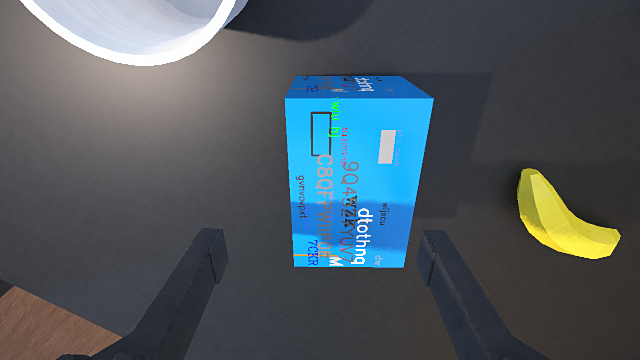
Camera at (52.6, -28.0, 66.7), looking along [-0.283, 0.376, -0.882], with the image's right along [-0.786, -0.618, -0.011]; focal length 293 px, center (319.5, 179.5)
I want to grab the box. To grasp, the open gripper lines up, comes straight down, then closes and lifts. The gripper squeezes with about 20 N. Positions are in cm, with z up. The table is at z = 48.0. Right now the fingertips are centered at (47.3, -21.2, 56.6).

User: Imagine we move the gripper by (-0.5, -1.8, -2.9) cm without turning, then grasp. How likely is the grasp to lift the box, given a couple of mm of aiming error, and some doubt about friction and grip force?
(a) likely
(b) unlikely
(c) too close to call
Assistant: a
